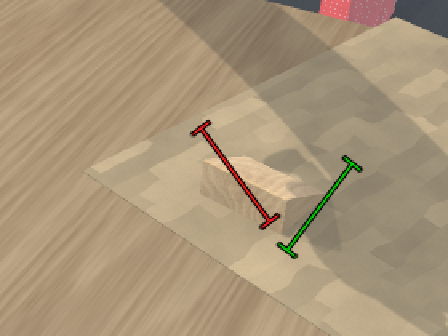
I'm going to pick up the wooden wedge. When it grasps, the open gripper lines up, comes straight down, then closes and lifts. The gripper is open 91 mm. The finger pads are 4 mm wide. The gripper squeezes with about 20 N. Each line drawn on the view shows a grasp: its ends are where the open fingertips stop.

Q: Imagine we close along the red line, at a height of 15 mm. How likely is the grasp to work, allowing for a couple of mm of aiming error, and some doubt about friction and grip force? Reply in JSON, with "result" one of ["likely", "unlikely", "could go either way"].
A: {"result": "unlikely"}
